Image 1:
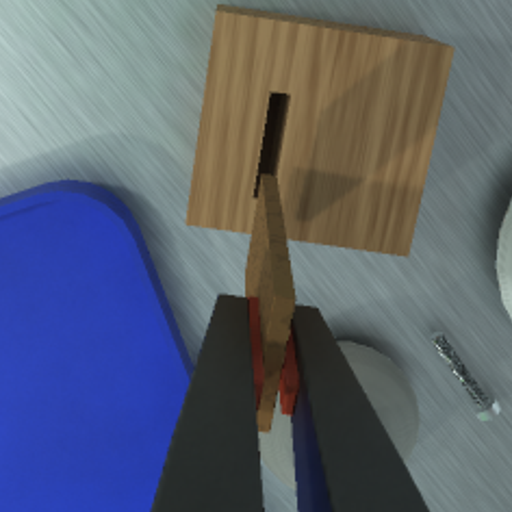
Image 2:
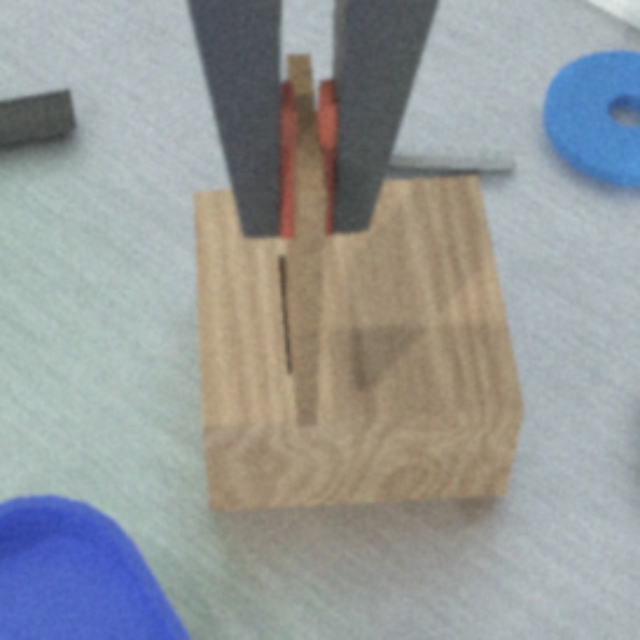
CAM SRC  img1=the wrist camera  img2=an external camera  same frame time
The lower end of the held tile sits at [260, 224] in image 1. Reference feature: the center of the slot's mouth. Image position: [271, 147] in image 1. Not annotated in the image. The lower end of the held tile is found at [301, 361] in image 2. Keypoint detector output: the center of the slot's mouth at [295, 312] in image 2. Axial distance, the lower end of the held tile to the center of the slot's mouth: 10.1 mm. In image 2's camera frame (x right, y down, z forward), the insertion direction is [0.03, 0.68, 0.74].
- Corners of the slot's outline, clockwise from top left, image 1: [270, 91], [291, 94], [272, 201], [252, 198]
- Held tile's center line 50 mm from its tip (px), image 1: [268, 317]
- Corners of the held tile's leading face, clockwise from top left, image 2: [285, 299], [305, 298], [317, 426], [296, 427]
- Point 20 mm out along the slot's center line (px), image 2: [296, 248]
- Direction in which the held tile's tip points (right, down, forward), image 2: [0.03, 0.64, 0.77]
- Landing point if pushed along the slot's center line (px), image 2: [300, 391]
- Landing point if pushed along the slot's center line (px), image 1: [258, 213]
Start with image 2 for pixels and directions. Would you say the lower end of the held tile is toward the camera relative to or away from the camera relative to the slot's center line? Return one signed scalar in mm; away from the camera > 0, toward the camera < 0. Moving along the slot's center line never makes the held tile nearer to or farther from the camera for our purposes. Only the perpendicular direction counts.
-17.1
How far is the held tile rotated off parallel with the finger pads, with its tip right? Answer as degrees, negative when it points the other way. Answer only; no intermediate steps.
0
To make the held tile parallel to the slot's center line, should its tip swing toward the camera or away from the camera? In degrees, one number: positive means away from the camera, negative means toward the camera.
-3
